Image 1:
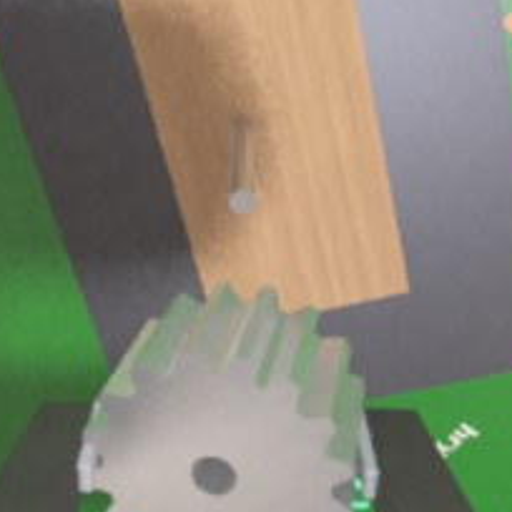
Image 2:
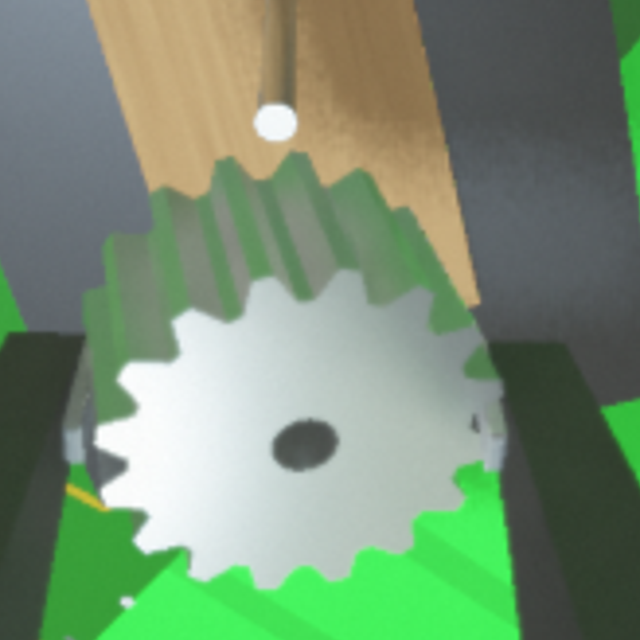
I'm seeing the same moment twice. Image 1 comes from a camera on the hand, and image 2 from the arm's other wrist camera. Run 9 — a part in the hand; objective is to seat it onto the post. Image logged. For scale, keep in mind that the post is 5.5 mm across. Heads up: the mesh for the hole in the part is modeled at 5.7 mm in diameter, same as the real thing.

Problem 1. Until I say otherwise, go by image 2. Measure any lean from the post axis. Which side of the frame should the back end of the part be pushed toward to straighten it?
Left

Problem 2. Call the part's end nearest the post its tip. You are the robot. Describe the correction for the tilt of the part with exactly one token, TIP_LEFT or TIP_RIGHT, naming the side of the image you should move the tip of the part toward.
TIP_RIGHT

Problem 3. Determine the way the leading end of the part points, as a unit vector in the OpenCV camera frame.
[-0.18, -0.42, 0.89]

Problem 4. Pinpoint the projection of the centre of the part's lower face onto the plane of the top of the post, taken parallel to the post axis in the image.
(274, 76)

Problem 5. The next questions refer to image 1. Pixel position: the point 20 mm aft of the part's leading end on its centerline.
(213, 475)

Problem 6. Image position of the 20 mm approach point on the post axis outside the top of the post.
(243, 240)

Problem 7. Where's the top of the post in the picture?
(242, 202)

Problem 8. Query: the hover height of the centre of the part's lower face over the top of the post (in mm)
59.1 mm

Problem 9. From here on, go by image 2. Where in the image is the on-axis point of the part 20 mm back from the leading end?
(304, 444)

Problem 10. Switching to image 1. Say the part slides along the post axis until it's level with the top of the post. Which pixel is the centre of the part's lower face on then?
(242, 233)

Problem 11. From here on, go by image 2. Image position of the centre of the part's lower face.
(263, 311)

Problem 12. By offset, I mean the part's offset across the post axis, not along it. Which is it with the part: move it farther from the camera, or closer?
Move it farther from the camera, 6.9 mm.

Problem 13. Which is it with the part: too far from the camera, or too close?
Too close to the camera, 6.9 mm.

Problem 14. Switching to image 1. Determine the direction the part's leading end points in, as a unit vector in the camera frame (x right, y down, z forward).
[0.21, -0.37, 0.90]

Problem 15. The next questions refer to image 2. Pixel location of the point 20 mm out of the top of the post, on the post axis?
(272, 188)

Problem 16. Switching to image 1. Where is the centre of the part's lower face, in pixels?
(244, 390)

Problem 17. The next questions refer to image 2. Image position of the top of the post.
(275, 122)

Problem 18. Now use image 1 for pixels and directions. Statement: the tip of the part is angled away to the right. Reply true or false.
true

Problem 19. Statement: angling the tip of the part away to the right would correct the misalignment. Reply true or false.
false

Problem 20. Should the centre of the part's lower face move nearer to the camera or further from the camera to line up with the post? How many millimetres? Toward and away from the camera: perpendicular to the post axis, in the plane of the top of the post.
nearer, 6.9 mm

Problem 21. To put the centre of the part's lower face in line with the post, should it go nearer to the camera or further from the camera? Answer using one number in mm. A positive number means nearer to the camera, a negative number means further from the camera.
6.9
